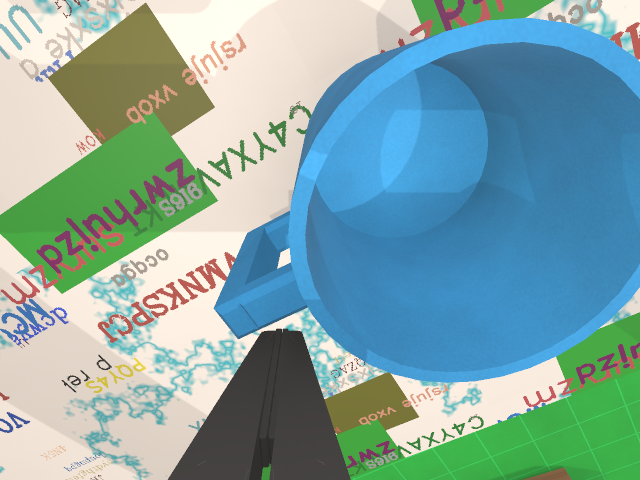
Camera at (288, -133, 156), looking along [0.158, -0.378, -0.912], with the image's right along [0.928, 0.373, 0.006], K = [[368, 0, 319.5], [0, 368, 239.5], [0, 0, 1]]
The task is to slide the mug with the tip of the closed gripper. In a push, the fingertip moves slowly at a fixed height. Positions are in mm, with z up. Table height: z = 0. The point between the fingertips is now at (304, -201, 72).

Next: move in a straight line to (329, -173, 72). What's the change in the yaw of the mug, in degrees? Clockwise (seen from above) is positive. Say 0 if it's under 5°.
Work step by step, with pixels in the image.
The push goes from (283, 341) to (403, 291).
In the image, it goes mostly right.
The center of mass is at (402, 186). Projected to the push's height, it's at (431, 225).
The push's line passes below the center of mass.
Pushing right, below the center of mass, turns it counterclockwise.
Answer: -17
